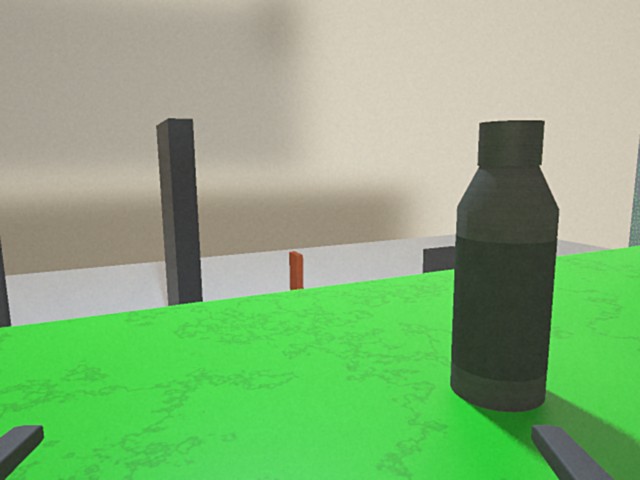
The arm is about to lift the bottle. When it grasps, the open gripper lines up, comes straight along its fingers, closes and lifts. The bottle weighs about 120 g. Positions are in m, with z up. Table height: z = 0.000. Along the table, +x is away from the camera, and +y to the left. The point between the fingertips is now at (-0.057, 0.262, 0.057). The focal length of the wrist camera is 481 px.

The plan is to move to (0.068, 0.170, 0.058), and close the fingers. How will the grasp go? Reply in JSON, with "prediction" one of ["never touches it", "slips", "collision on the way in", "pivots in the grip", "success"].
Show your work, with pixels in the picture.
Open fingertips: (383, 280) and (610, 279)
Their height above the table: 0.058 m
Way in: clear.
The fingers overlap it by 0.018 m from their tips.
Width at the pads: 0.043 m
Once gripped, the pads press on it about 15° from head-on.
Weight: about 120 g
Center of mass: (502, 279)
The pads can hold that.
Answer: {"prediction": "success"}

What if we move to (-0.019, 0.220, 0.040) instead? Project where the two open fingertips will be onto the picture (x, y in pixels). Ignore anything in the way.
(255, 409) and (610, 409)

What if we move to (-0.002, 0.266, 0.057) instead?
(124, 339) and (446, 338)

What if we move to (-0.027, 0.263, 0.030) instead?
(107, 459) and (476, 460)

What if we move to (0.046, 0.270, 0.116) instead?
(148, 159) and (409, 156)
